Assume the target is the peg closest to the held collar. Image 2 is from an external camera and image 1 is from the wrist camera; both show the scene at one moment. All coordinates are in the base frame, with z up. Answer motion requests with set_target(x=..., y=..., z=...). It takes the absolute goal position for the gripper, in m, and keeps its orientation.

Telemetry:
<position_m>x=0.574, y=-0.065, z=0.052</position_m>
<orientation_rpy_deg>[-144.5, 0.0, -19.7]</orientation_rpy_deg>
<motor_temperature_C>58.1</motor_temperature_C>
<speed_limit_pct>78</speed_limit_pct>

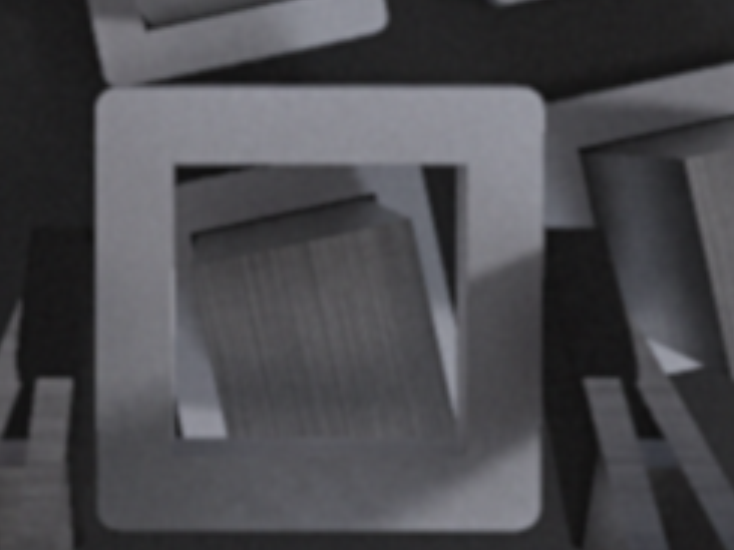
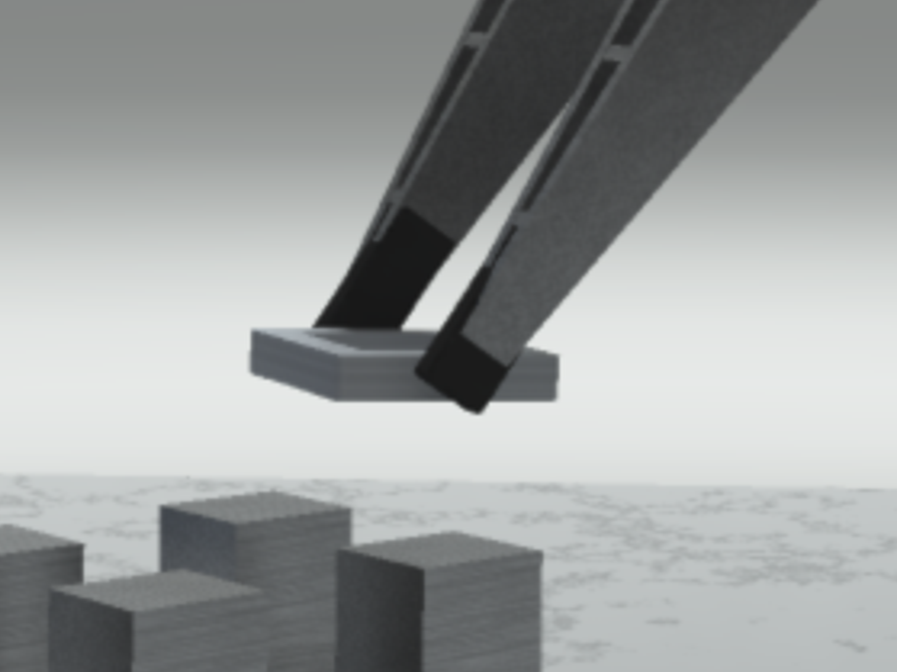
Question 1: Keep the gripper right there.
set_target(x=0.574, y=-0.065, z=0.052)
